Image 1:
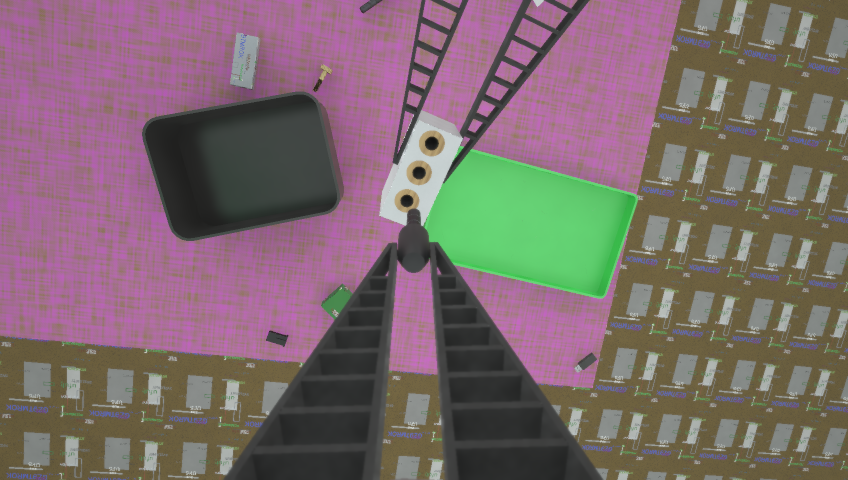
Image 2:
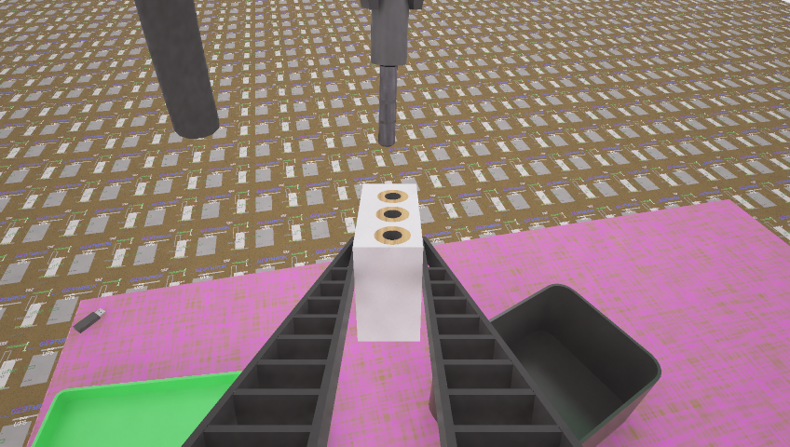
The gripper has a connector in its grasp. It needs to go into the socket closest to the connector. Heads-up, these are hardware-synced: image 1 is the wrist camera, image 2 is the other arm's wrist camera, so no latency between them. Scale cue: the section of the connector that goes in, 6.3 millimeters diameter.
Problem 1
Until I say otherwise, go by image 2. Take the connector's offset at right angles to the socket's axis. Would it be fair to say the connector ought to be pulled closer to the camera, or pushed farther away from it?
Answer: pushed

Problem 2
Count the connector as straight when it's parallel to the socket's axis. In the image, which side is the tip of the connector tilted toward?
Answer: Left

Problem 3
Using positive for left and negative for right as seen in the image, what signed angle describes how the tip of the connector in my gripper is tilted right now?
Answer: 2°

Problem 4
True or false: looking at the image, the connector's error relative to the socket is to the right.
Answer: False
